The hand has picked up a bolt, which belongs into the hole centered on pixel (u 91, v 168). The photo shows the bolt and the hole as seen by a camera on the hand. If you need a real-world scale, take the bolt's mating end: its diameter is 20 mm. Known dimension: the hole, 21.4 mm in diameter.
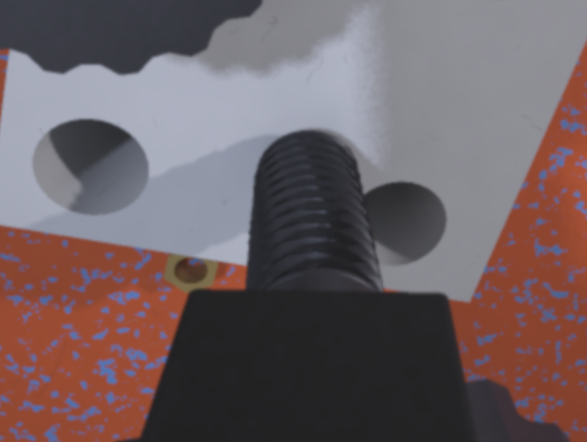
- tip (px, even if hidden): (306,173)
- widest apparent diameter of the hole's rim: 117 px
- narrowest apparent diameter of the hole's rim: 95 px
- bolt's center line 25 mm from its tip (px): (312,263)
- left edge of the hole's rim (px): (32,158)
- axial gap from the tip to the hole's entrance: 4 mm
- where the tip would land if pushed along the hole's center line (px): (305,162)

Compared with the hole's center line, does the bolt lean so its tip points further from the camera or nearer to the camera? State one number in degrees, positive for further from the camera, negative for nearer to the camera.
+2

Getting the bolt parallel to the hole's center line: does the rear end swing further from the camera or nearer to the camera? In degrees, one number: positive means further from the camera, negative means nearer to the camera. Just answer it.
+2
